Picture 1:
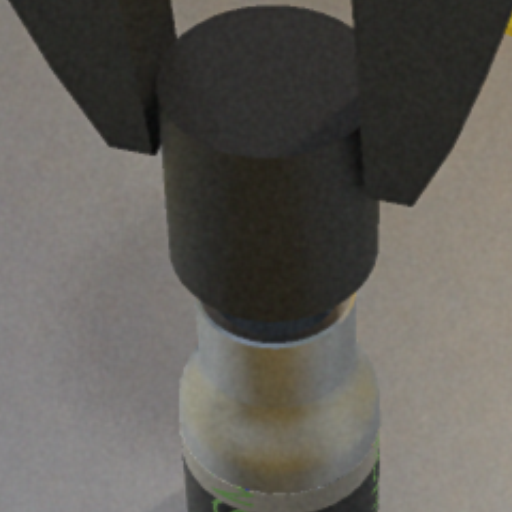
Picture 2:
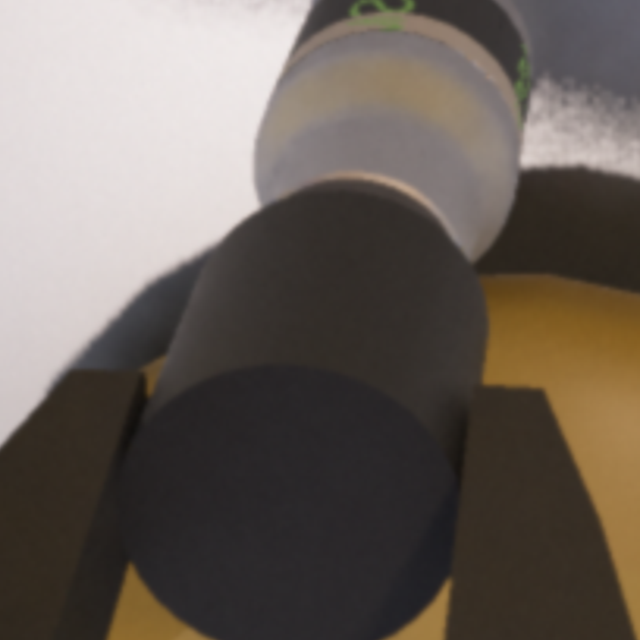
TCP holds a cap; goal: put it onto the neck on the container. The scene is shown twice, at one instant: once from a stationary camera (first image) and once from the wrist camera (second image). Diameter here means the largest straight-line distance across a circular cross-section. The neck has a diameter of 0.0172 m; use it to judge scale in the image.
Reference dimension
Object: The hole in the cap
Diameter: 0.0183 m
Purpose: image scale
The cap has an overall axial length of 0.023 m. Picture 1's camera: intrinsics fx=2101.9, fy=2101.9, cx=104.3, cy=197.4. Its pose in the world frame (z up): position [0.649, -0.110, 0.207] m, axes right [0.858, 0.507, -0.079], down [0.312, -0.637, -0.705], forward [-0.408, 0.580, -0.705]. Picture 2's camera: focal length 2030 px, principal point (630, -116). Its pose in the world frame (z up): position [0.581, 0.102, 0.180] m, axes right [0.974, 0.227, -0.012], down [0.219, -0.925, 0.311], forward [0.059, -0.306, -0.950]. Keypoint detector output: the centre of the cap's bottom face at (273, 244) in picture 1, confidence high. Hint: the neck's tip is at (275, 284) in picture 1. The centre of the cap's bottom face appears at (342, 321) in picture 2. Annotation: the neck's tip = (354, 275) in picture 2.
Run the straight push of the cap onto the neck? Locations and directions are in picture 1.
Yes. It's lined up and straight, so slide it straight on.
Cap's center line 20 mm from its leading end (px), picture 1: (269, 104)
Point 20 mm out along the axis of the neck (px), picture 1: (270, 149)
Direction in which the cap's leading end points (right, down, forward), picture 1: [0.07, 0.70, 0.71]
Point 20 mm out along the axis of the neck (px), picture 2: (312, 423)
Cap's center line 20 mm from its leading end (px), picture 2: (298, 483)
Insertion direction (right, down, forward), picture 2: [0.01, -0.31, 0.95]
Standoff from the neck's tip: 6 mm
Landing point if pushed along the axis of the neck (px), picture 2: (354, 278)
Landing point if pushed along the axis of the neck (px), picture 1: (274, 286)
